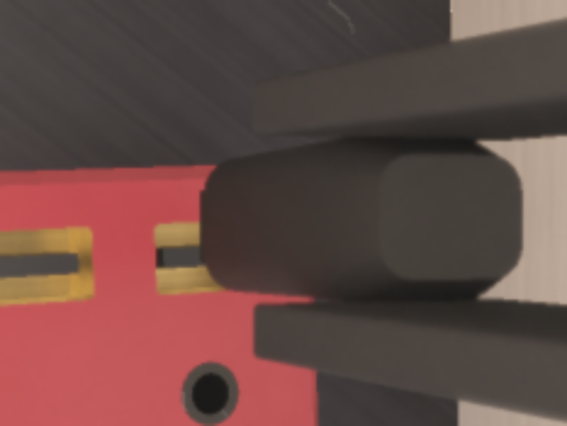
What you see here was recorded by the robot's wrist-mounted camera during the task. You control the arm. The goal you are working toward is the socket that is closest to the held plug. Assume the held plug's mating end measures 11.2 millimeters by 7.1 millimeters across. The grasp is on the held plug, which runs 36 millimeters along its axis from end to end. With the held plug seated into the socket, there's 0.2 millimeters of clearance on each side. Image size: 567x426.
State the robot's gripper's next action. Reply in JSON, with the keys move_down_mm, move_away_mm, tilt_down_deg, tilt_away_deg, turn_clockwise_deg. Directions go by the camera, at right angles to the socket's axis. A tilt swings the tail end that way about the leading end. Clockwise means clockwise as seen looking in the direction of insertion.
{"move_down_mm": 3.3, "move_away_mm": 0.5, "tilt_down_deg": 1, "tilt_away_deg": 7, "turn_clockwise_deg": -2}

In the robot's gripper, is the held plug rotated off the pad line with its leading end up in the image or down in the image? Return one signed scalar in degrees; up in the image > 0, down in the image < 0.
-1

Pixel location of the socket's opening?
(205, 257)

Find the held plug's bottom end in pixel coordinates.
(252, 226)

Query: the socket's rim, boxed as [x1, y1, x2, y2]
[154, 219, 254, 295]

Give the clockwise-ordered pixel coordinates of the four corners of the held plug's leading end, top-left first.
(198, 189), (305, 190), (306, 262), (198, 263)

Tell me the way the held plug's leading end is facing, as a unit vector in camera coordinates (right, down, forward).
[-0.19, 0.03, 0.98]

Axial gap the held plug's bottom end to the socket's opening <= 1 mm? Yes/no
No

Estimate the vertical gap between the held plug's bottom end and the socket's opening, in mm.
10.7

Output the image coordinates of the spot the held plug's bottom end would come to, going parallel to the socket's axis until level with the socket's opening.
(202, 225)

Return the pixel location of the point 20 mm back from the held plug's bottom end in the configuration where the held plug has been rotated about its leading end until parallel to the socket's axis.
(372, 227)
